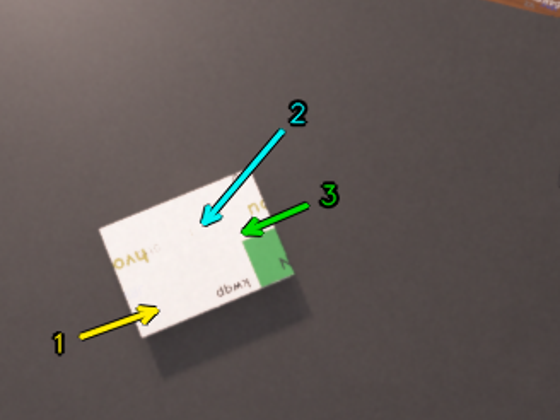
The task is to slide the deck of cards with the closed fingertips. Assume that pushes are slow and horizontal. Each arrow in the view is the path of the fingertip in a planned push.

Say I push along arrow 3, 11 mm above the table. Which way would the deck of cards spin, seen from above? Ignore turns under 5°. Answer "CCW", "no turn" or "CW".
no turn
